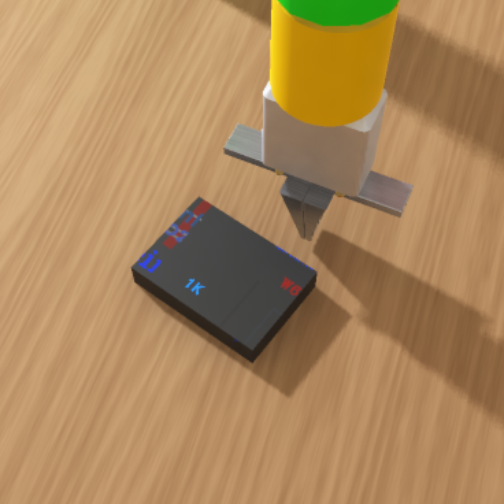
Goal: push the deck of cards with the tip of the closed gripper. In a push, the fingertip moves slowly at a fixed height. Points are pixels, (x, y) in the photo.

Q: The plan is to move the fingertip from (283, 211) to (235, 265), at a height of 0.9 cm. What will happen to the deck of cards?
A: It slides along with almost no turn.
